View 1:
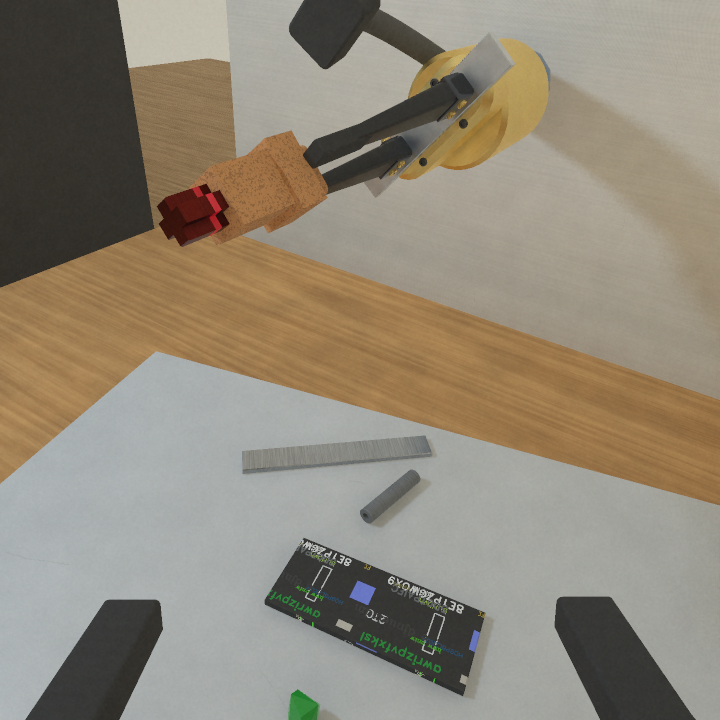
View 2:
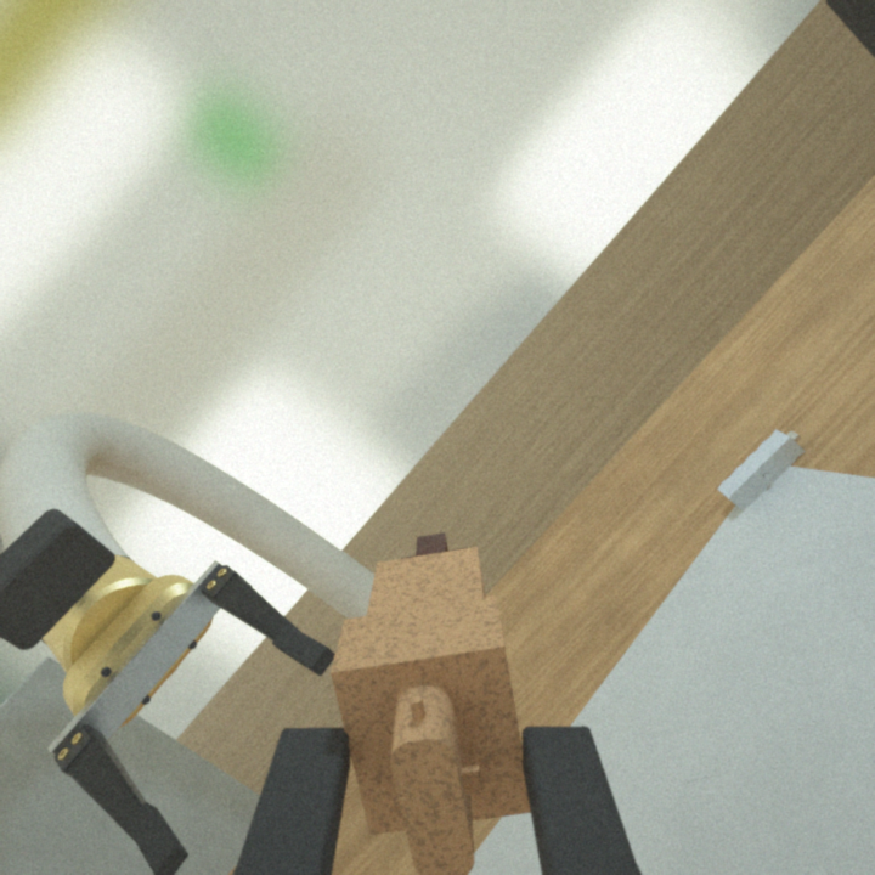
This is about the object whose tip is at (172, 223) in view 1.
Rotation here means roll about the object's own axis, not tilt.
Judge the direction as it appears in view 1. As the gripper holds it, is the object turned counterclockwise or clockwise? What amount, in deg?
clockwise, 10 deg
